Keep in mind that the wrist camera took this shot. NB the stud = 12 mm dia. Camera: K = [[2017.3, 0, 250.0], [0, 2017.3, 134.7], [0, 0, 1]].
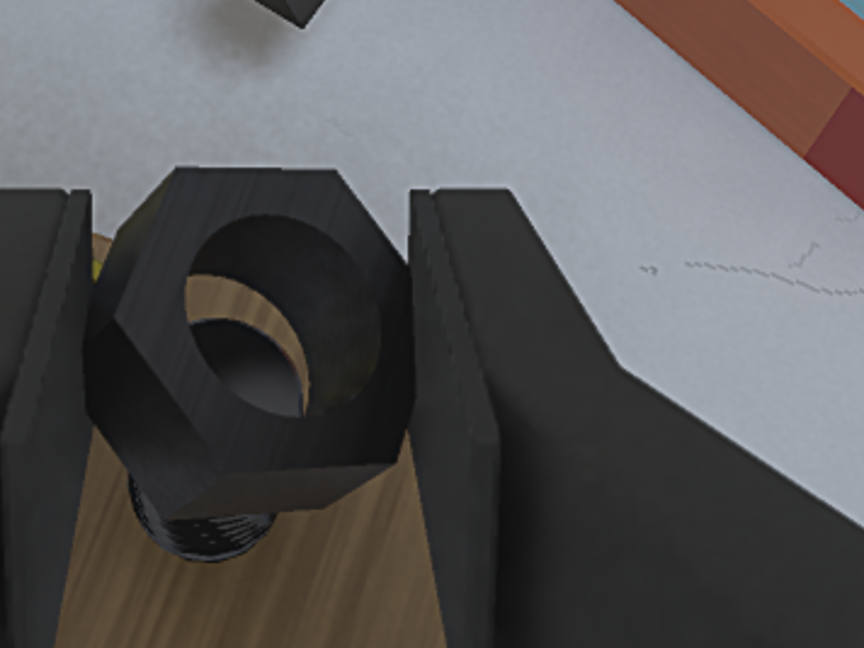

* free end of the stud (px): [217, 396]
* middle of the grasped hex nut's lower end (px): [217, 369]
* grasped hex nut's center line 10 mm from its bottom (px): [283, 314]
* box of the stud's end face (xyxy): [130, 315, 303, 480]
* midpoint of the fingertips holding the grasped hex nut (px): [250, 302]
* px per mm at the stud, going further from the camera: 14.3
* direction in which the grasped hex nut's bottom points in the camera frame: [-0.41, 0.42, 0.81]
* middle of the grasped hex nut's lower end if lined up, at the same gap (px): [220, 369]
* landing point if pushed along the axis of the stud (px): [214, 396]

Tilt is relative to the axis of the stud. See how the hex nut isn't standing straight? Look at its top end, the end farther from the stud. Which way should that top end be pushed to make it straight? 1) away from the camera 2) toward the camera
2

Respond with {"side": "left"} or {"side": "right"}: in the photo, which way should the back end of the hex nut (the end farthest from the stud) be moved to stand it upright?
{"side": "left"}

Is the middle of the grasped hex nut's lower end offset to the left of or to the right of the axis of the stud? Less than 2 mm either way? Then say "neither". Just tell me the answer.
neither

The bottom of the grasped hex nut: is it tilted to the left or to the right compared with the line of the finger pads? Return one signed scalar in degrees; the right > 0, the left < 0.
-24
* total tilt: 21°
